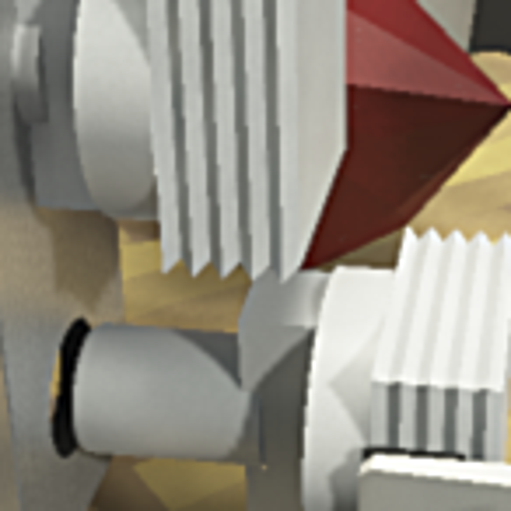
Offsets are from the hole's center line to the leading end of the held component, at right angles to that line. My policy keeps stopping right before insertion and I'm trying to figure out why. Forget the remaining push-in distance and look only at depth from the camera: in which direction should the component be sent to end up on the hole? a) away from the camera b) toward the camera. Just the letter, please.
b
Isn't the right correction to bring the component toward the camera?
Yes
